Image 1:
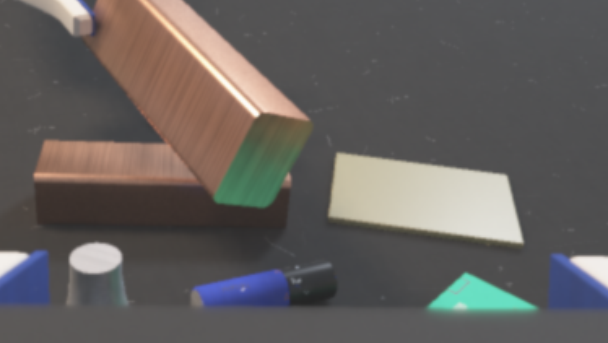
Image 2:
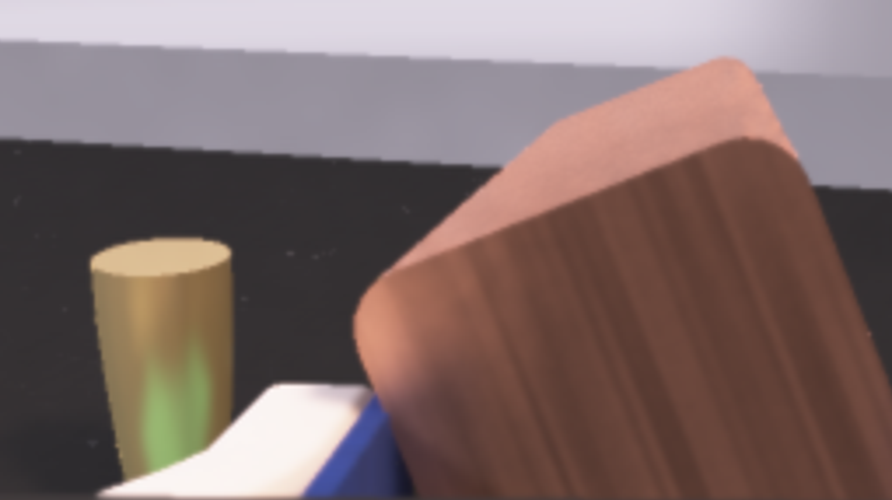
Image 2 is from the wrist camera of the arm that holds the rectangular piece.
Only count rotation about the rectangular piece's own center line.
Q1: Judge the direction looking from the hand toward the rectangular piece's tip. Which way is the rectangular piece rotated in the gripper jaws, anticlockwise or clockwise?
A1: anticlockwise
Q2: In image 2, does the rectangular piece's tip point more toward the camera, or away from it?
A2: away
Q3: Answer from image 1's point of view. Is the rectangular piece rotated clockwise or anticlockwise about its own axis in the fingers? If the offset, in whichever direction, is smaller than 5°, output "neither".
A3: clockwise
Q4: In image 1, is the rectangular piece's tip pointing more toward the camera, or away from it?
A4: toward
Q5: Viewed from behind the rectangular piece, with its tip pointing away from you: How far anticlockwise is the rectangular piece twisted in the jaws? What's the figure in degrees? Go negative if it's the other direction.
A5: 21.9
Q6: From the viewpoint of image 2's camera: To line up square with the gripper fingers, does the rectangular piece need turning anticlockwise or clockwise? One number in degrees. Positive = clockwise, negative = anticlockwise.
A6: 21.9
